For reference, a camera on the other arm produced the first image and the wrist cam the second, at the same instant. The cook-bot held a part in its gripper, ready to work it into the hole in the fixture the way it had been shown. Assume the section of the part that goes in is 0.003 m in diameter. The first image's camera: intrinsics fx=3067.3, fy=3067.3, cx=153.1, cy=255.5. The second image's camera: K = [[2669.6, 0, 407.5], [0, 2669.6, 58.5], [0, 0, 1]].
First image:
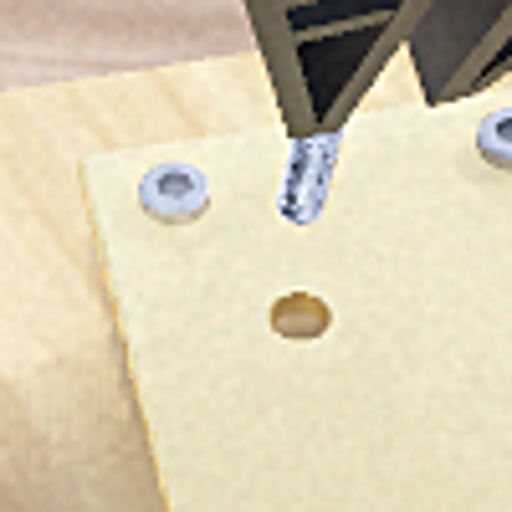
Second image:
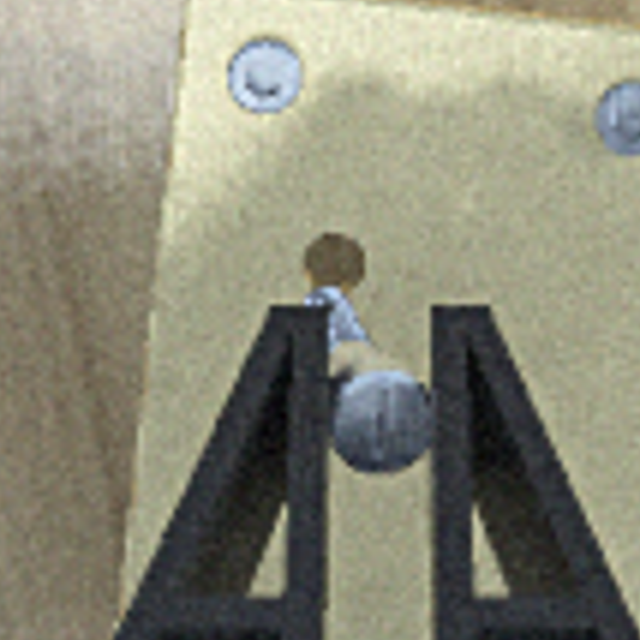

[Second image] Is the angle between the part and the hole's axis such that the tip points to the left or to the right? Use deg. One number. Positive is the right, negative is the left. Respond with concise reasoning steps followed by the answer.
Tip at [324, 309]
20 mm back along its center line: [380, 418]
If it were straight, that would be at [316, 418]
The difference has a component of 63.9 px to the right
At about 19.27 px/mm, that's 63.9 / 19.27 = 3.3 mm
Its back end leans asin(3.3 / 20) = 9° that way, so its tip points to the left
So: -9
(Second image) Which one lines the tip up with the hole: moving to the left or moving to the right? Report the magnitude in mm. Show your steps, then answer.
Tip at [324, 309], hole at [333, 264]
Gap along the axis ≈ 10.2 mm
Pushed straight in, it lands at [328, 264]
Its miss has a component of 5.4 px to the left
Scale that way ≈ 15.9 px/mm
Offset = 5.4 / 15.9 = 0.3 mm
So: 0.3 mm right
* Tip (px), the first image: [298, 209]
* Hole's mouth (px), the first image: [299, 316]
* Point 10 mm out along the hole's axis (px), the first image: [304, 210]
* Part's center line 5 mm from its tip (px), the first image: [314, 150]
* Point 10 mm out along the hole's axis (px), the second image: [330, 309]
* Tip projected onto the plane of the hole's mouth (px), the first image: [294, 317]
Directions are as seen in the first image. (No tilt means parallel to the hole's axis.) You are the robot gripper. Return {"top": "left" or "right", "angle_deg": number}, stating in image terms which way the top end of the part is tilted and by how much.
{"top": "right", "angle_deg": 9}
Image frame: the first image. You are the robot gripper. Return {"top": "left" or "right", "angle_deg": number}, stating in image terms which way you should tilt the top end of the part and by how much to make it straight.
{"top": "left", "angle_deg": 9}
